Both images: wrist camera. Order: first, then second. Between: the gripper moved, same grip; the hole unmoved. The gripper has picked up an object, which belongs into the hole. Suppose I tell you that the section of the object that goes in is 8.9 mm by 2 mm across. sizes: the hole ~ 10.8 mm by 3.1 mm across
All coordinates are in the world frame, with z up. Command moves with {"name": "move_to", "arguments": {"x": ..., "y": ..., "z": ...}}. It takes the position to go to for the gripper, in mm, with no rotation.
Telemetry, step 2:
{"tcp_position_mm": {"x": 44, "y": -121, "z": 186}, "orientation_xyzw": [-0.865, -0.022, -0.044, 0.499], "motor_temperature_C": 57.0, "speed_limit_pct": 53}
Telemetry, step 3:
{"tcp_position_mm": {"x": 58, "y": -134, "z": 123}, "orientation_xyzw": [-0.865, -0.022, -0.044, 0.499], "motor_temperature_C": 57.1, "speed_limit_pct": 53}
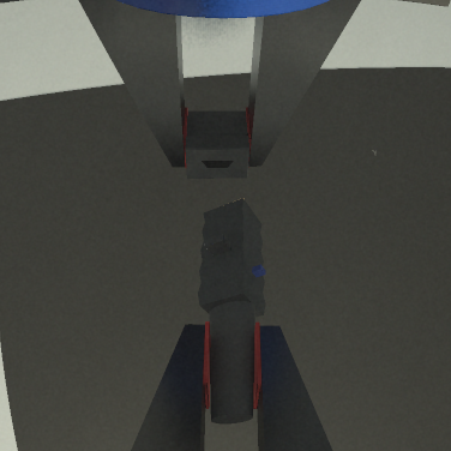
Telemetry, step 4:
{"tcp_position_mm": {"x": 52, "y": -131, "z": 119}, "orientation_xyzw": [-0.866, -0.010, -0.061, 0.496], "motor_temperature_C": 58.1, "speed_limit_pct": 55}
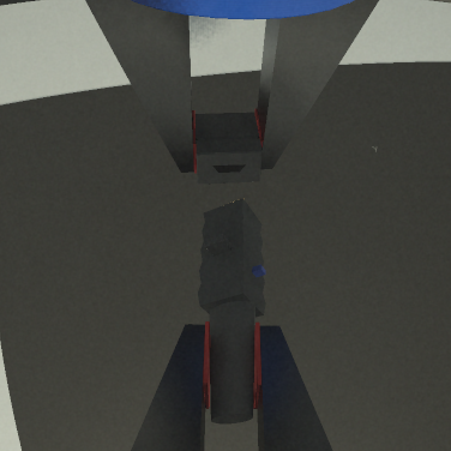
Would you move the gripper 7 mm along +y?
{"name": "move_to", "arguments": {"x": 52, "y": -124, "z": 119}}
